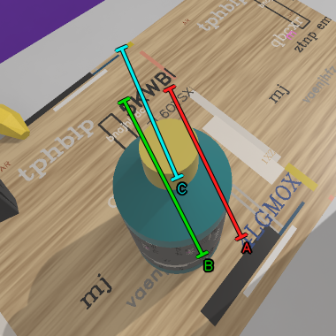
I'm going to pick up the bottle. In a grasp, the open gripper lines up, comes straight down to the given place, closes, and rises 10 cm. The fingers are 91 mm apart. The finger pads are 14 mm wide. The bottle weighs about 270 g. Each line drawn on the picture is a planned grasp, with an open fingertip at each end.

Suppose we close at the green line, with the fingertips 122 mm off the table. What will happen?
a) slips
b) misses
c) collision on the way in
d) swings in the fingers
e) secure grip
e
